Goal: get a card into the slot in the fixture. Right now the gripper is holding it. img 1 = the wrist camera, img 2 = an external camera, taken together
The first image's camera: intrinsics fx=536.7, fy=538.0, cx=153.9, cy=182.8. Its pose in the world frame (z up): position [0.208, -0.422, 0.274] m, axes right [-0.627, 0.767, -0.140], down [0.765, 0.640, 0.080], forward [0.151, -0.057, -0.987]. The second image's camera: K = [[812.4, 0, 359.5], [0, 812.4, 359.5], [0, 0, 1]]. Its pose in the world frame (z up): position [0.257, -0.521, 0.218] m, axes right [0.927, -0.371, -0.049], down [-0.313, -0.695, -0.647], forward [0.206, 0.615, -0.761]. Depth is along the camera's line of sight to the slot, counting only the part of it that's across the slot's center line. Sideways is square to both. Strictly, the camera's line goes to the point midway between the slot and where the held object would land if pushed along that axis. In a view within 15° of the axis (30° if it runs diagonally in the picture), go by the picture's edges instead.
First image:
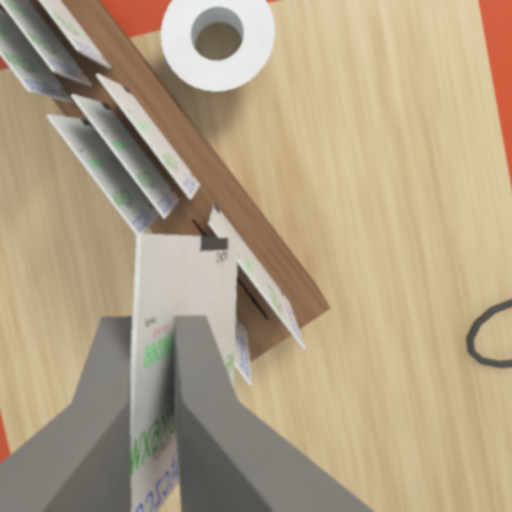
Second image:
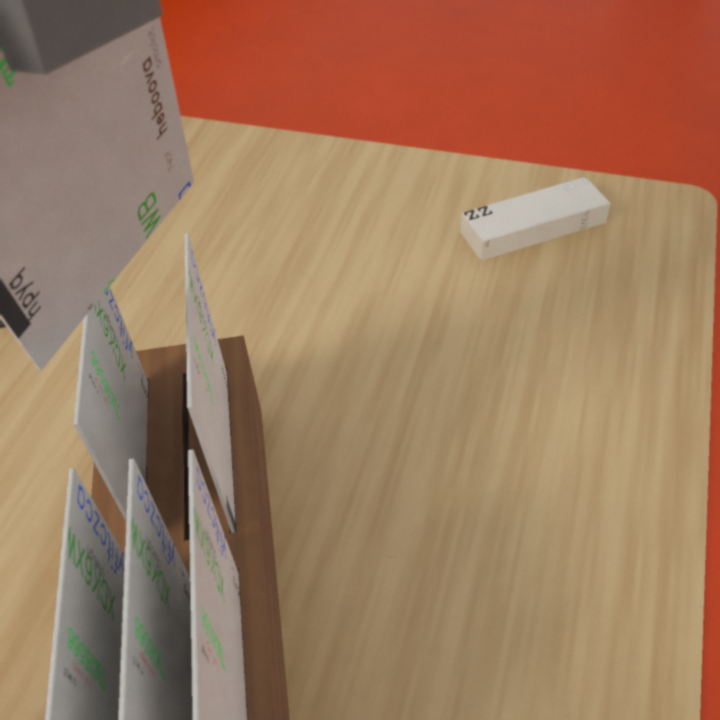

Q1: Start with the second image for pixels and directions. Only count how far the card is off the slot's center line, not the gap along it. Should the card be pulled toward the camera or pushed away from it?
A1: pulled
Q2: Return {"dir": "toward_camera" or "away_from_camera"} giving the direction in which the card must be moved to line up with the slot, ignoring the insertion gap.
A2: {"dir": "toward_camera"}
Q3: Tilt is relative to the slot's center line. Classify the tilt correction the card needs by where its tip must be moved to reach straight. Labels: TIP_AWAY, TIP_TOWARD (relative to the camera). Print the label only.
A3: TIP_TOWARD
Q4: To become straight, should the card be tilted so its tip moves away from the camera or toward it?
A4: It should be tilted so its tip moves toward the camera.
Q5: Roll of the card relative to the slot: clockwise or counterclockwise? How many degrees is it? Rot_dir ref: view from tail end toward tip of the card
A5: 37 degrees clockwise
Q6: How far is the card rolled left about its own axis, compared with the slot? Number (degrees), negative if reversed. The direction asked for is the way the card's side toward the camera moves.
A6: 37
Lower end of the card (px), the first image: [234, 322]
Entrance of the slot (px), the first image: [230, 269]
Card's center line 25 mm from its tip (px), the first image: [215, 334]
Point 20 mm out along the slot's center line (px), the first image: [230, 280]
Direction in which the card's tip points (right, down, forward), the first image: [0.35, 0.10, 0.93]
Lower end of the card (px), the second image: [121, 270]
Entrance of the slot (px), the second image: [185, 449]
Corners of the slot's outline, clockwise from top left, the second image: [182, 376], [187, 375], [190, 535], [184, 536]
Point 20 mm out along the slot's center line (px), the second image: [169, 405]
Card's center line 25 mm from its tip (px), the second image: [92, 198]
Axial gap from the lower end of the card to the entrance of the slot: 64.5 mm
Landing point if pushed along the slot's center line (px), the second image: [185, 443]
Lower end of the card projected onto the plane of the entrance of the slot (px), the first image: [233, 273]
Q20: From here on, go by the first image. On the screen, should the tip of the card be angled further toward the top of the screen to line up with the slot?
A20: Yes
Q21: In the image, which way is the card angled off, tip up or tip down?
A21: Tip down
